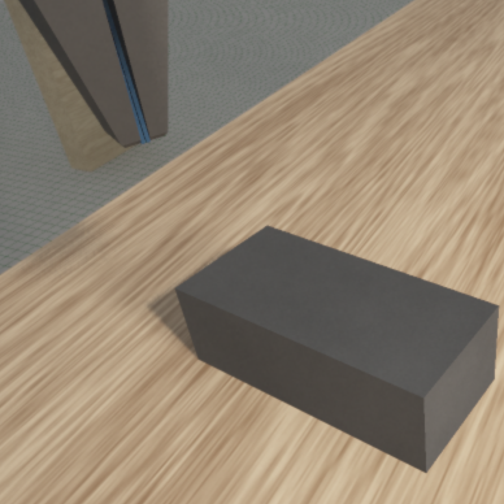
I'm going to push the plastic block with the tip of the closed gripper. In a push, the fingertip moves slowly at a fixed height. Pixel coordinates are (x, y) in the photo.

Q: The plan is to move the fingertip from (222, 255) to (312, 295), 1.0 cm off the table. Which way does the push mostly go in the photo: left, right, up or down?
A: right

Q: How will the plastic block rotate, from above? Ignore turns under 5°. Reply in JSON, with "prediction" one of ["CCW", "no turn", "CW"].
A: {"prediction": "CW"}
